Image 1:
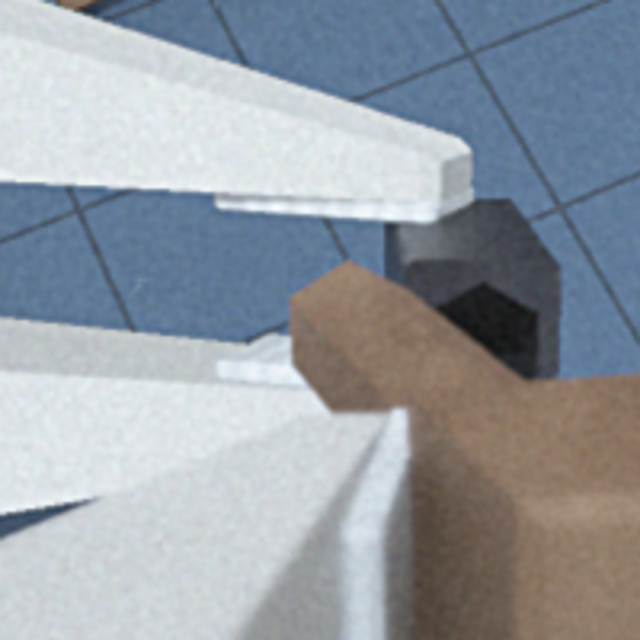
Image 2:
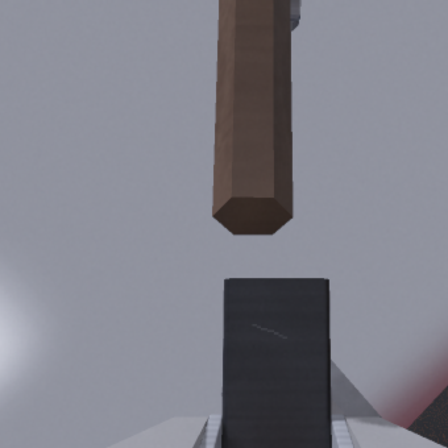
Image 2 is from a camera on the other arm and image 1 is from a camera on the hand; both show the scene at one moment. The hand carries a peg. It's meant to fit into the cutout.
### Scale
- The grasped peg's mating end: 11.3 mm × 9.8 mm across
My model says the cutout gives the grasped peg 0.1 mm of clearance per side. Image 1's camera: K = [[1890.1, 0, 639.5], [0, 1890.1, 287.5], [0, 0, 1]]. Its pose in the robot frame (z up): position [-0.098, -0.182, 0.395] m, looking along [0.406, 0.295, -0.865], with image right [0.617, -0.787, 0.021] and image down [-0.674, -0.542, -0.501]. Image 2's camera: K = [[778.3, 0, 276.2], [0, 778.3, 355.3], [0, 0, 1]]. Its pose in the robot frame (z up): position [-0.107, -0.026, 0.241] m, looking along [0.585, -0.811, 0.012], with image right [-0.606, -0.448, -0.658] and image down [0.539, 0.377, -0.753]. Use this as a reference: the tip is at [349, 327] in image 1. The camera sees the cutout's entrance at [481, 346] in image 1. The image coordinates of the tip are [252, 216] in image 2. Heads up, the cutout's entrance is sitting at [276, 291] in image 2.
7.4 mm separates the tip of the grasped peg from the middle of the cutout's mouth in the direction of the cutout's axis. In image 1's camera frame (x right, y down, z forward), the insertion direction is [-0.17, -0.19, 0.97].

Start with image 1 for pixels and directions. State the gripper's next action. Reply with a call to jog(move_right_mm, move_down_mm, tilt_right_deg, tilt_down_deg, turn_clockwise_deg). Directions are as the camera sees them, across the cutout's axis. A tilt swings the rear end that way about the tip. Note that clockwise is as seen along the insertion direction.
jog(11.4, 3.7, -11, 0, 1)

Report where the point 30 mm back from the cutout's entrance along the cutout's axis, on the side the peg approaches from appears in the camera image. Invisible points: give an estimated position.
[521, 440]

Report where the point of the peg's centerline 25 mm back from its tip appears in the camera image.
[426, 401]

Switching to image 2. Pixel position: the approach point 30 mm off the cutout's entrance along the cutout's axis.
[276, 109]

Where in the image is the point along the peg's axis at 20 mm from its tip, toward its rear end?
[253, 100]

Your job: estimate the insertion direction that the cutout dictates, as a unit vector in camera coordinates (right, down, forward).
[0.00, 0.98, -0.19]

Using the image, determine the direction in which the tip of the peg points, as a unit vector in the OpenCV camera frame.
[0.00, 0.93, -0.37]

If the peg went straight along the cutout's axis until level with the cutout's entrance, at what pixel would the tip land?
[252, 268]

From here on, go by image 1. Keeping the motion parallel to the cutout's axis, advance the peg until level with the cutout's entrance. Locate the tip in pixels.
[347, 309]

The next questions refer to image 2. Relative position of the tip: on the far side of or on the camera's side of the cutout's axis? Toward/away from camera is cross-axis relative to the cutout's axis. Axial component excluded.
camera's side
